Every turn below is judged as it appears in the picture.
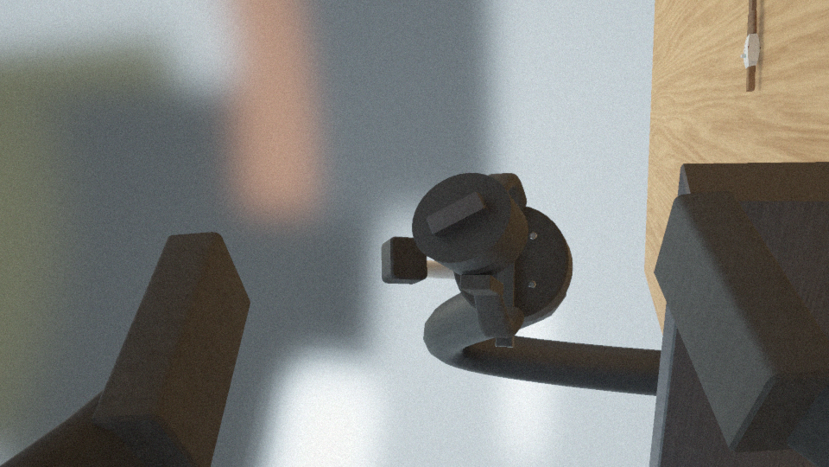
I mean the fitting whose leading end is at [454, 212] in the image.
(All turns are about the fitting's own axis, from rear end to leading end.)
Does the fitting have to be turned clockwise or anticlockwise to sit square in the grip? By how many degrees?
Clockwise, 26°
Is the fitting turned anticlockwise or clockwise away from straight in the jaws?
Anticlockwise
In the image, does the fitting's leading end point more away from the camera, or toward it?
Toward
